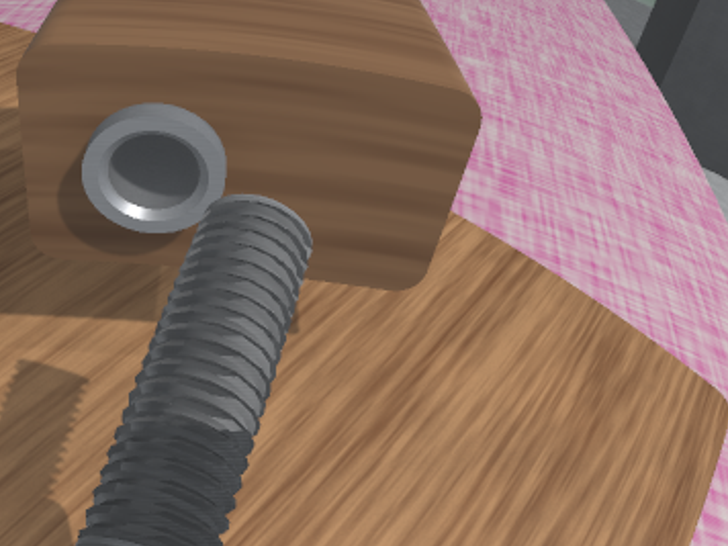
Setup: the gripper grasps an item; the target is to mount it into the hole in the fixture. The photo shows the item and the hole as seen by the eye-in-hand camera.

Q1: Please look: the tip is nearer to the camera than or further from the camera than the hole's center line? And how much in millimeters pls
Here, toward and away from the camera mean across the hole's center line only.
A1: Nearer, 15 mm
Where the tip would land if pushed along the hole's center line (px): [255, 128]
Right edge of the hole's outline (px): [199, 181]
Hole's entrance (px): [152, 177]
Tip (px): [257, 232]
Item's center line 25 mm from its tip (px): [217, 346]
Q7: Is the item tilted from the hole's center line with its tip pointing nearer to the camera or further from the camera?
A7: Nearer
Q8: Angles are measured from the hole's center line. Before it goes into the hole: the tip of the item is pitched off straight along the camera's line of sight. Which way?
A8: Toward the lens
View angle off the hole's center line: 33 degrees
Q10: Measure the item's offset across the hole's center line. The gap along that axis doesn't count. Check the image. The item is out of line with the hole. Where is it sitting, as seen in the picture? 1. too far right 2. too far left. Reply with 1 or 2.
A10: 1
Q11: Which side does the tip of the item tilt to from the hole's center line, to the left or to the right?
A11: Right
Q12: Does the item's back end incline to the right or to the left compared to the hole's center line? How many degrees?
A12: Left, 13 degrees
